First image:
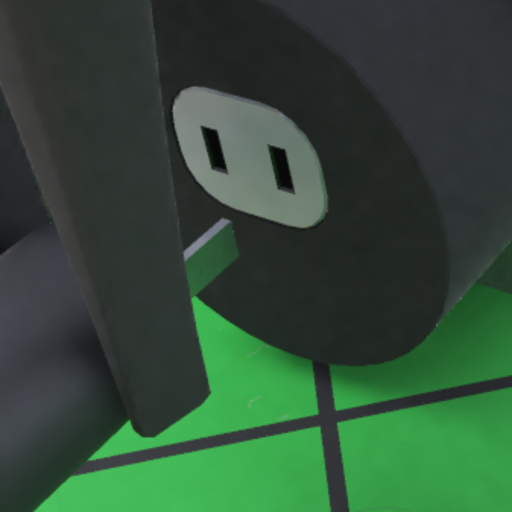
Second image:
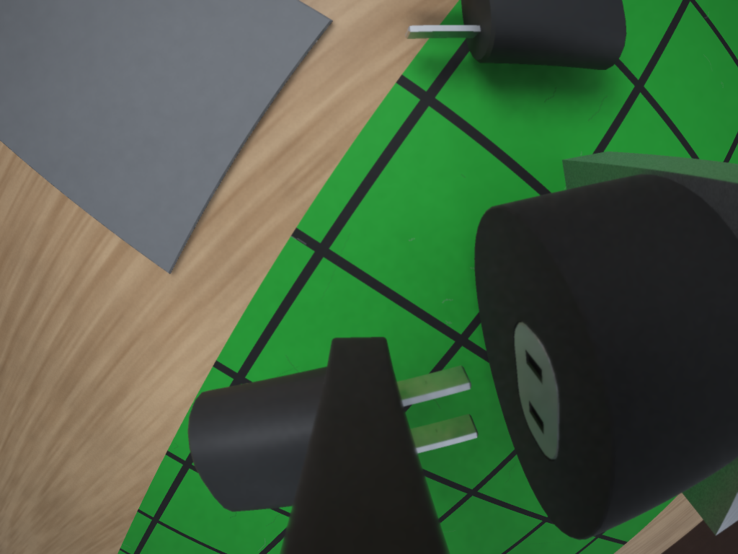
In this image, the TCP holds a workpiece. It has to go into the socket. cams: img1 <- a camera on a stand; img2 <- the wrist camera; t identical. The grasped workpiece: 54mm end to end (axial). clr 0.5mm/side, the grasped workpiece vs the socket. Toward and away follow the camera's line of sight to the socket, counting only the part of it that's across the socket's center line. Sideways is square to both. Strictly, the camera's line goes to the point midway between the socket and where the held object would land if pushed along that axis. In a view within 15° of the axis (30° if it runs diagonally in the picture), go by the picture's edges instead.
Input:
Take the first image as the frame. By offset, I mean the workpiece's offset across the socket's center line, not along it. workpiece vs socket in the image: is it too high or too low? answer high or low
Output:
low
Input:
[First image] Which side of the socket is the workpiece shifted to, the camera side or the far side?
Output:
The far side, 2.1 mm.
